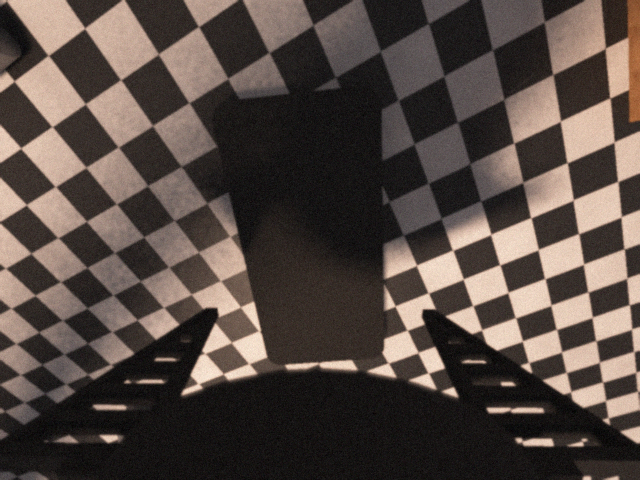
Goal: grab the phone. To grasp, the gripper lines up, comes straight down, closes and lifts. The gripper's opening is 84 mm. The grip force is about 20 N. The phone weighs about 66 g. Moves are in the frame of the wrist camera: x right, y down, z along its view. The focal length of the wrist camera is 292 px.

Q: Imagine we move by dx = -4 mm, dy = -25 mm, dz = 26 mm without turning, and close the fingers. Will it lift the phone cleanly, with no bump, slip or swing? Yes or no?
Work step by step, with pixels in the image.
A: Open fingertips: (228, 249) and (396, 250)
Their height above the table: 5 mm
Way in: clear.
The fingers overlap it by 4 mm from their tips.
Width at the pads: 68 mm
Once gripped, the pads press on it about 5° from head-on.
Weight: about 66 g
Center of mass: (313, 251), 3 mm horizontally from the middle of where it's gripped
The pads can hold that.
Answer: Yes

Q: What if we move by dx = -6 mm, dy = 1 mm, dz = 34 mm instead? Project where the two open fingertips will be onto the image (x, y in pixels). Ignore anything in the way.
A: (229, 297) and (388, 298)

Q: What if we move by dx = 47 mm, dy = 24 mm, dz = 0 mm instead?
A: (333, 370) and (536, 372)

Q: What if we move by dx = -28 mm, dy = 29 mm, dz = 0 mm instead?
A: (151, 382) and (355, 384)

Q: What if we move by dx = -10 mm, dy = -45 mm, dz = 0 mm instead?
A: (195, 202) and (398, 203)

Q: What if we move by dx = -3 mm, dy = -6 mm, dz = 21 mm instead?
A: (228, 289) and (401, 290)

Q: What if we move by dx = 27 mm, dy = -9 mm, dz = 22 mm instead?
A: (288, 281) and (460, 282)
